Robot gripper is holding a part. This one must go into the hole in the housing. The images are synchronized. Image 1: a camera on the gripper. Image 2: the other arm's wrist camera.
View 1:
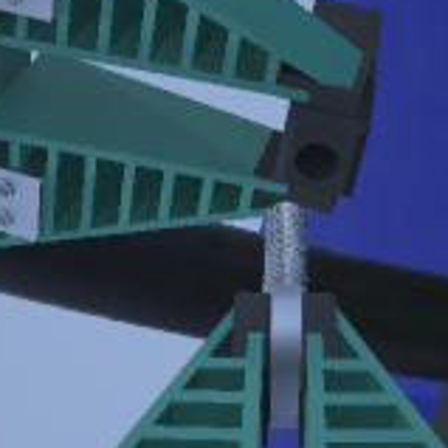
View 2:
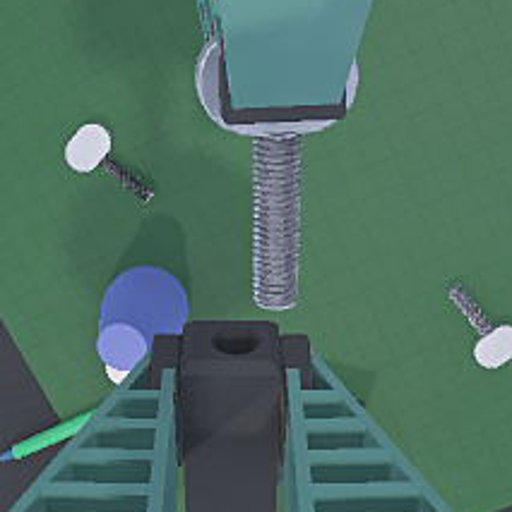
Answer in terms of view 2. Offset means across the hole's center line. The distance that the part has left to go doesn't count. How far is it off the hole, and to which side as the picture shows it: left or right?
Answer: 7.0 mm to the right

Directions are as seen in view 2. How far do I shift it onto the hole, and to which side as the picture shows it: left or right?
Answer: 7.0 mm to the left

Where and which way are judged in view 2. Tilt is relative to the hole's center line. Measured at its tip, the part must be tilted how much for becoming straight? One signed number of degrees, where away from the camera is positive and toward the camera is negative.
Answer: +6°

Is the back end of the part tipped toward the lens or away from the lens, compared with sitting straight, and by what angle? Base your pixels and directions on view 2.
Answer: Away from the lens, 6°

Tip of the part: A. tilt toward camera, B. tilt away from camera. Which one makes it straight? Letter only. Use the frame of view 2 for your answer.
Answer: B

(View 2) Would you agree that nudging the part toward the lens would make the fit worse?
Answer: Yes

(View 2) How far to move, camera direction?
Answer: 3.3 mm away from the camera.
